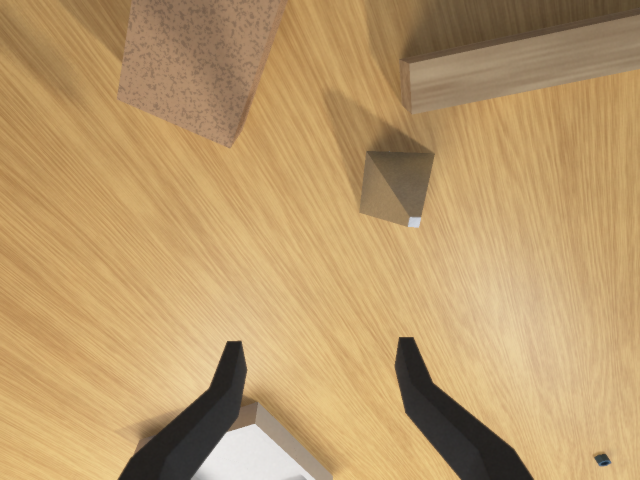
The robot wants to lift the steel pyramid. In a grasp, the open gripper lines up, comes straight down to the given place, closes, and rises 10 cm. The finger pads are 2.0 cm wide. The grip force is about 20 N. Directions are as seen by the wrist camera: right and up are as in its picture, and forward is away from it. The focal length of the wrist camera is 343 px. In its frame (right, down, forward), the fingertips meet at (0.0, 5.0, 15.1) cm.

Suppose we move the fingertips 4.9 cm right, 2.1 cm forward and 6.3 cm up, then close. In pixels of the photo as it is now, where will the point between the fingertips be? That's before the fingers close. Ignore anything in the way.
(418, 215)

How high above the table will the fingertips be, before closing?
3.9 cm

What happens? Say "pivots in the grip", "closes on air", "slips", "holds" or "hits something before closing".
holds

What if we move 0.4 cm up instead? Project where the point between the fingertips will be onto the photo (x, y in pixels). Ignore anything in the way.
(320, 345)

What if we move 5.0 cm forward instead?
(320, 325)

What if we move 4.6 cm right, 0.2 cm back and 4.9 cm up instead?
(426, 243)
